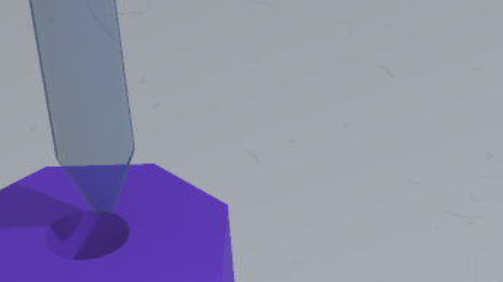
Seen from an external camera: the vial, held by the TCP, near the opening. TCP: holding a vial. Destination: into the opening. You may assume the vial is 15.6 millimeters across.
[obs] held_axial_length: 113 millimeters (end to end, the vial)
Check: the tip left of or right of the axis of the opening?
Right
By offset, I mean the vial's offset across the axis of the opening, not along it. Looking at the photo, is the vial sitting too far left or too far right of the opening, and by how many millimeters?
Too far right, 4.2 mm
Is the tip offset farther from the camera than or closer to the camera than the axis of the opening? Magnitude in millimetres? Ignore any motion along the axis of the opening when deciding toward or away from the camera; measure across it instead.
Farther, 3.4 mm
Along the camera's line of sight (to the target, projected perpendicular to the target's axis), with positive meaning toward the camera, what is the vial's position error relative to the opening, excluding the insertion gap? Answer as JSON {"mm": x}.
{"mm": -3.4}
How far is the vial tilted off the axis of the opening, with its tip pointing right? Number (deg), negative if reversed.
0.0
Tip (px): (104, 210)
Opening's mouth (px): (86, 234)
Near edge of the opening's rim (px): (90, 259)
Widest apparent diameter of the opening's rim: 86 px
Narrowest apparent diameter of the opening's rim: 48 px
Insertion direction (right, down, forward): [0.03, 0.75, 0.67]
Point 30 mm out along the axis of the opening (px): (65, 103)
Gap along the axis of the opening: 3.1 mm
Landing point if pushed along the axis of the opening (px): (106, 222)
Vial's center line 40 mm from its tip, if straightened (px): (77, 29)
